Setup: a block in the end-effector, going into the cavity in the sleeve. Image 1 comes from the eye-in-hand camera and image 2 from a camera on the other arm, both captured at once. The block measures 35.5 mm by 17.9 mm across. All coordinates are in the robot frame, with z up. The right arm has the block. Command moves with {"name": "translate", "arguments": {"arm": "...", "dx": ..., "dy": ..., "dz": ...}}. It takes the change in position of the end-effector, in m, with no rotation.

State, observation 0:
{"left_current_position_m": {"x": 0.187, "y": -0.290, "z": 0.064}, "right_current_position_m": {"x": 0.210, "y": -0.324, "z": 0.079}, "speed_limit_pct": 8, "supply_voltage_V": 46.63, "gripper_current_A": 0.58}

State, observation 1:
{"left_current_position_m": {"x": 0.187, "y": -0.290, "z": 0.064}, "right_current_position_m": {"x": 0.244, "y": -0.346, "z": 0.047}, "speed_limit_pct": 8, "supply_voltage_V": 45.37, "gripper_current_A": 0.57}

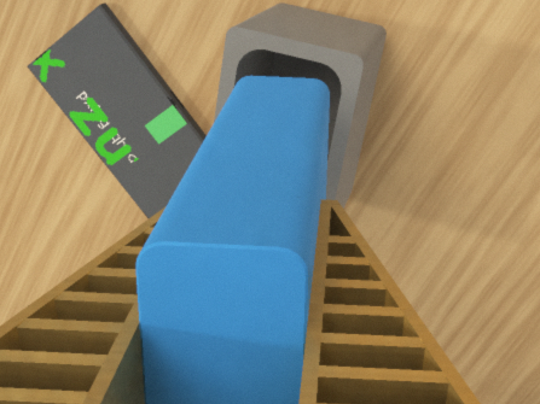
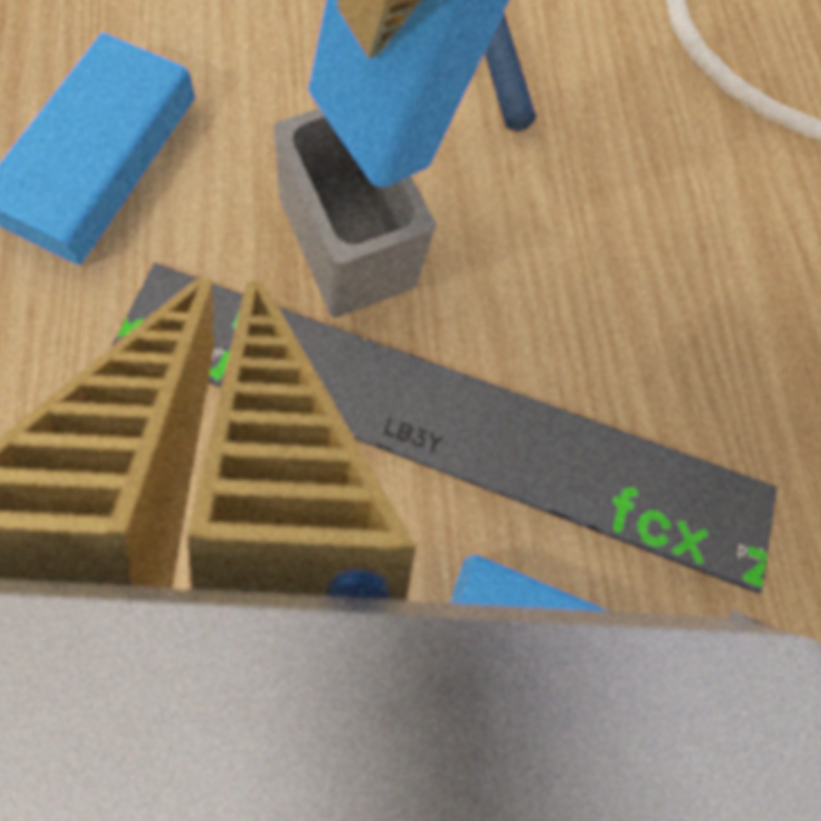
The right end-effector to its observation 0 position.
{"name": "translate", "arguments": {"arm": "right", "dx": -0.034, "dy": 0.022, "dz": 0.032}}

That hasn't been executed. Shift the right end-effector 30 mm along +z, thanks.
{"name": "translate", "arguments": {"arm": "right", "dx": 0.000, "dy": 0.000, "dz": 0.030}}
